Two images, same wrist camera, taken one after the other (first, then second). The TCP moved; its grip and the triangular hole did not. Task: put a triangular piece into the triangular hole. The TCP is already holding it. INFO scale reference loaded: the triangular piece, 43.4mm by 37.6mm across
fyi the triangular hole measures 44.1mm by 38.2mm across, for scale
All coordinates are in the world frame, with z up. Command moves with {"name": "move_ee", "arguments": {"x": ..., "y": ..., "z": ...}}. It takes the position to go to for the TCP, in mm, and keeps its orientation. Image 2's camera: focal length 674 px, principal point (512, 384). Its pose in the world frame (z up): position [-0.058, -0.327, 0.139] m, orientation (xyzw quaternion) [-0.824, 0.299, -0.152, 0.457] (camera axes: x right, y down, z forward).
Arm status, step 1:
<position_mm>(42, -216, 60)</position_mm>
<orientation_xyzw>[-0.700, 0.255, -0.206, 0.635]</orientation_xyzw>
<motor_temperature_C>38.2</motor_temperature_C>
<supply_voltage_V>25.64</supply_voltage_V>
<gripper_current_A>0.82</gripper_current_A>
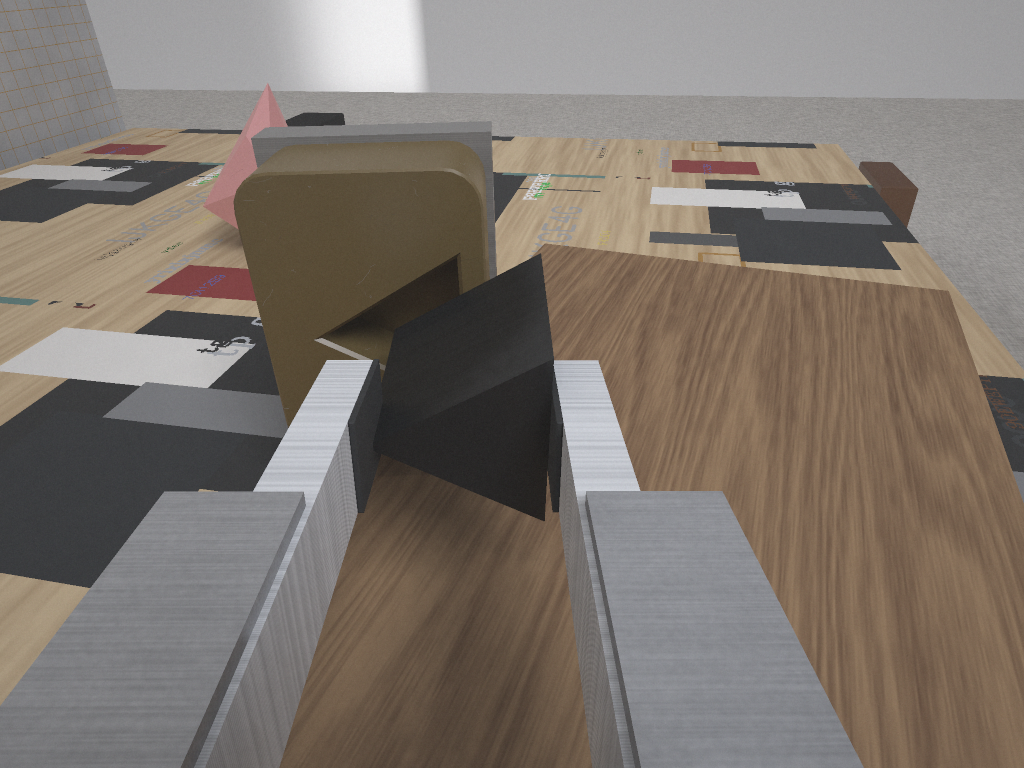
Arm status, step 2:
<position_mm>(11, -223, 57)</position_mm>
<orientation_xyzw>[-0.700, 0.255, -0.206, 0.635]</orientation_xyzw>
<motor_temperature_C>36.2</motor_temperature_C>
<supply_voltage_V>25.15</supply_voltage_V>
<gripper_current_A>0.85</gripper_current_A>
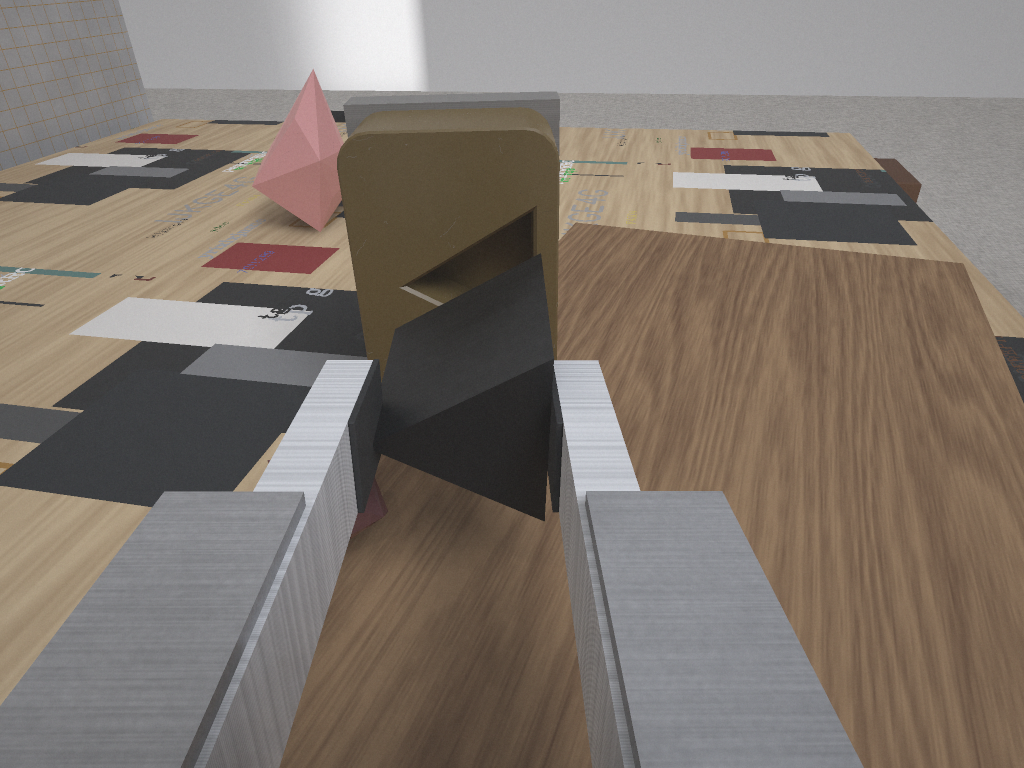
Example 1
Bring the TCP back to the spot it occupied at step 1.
{"name": "move_ee", "arguments": {"x": 42, "y": -216, "z": 60}}

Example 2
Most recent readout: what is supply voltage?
25.15 V

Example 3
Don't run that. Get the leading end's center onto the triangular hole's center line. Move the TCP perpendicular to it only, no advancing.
{"name": "move_ee", "arguments": {"x": 11, "y": -223, "z": 57}}
